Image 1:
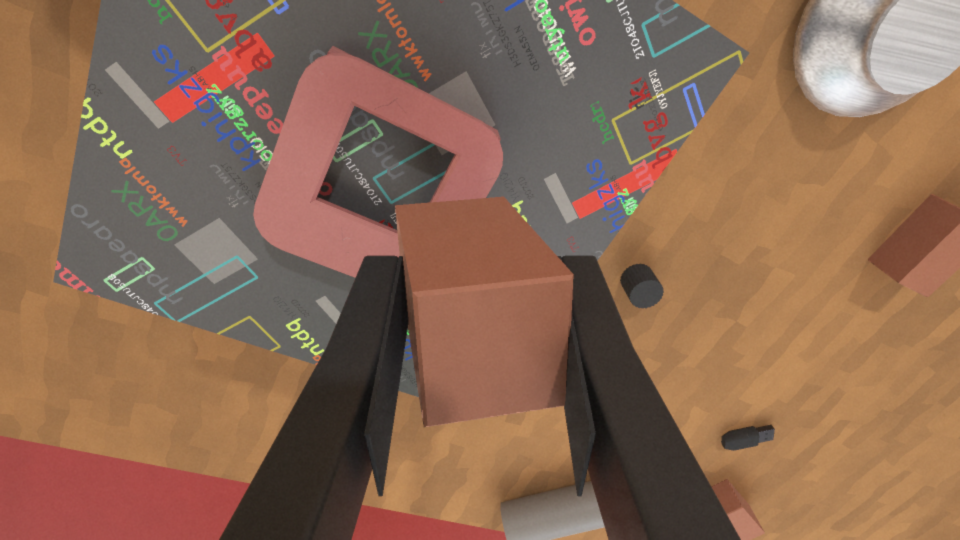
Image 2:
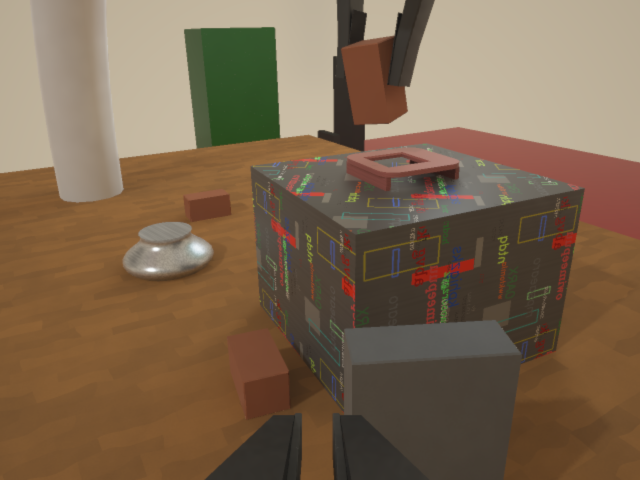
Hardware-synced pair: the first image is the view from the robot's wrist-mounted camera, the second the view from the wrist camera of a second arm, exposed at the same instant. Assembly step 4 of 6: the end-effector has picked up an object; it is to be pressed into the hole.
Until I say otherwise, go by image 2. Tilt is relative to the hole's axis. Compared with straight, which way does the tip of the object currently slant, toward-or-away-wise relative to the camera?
Away from the camera

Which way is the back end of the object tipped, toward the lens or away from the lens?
Toward the lens

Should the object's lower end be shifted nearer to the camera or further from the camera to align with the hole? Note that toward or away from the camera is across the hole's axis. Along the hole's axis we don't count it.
nearer

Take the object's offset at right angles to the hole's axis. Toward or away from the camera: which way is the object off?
Away from the camera

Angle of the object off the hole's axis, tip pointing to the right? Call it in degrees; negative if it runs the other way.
10

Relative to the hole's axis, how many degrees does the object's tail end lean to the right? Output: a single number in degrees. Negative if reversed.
-10

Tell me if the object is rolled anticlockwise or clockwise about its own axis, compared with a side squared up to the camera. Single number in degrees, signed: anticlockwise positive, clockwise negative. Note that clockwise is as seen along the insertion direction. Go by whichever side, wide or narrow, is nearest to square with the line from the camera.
-31

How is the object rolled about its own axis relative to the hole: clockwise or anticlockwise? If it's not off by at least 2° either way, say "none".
anticlockwise

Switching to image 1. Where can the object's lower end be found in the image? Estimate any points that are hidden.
(452, 251)

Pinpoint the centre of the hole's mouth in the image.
(384, 179)

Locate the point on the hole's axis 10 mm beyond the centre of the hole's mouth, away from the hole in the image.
(382, 195)

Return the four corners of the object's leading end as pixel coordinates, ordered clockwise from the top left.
(397, 207), (500, 198), (501, 290), (406, 301)

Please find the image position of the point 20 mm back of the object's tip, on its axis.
(467, 286)

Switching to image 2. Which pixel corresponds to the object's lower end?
(381, 118)

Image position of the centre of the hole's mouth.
(396, 159)

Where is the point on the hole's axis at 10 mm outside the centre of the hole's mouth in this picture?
(396, 142)

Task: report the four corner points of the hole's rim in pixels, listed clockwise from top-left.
(365, 157), (402, 152), (428, 161), (389, 166)

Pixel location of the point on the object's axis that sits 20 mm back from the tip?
(376, 86)

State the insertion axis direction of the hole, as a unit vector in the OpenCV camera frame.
[0.02, 0.93, 0.37]

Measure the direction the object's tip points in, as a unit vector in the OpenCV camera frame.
[0.20, 0.89, 0.41]

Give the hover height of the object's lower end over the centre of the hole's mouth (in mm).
21.8

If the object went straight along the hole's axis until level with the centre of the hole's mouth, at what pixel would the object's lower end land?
(380, 153)

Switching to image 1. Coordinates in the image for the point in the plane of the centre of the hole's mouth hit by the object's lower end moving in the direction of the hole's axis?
(449, 210)
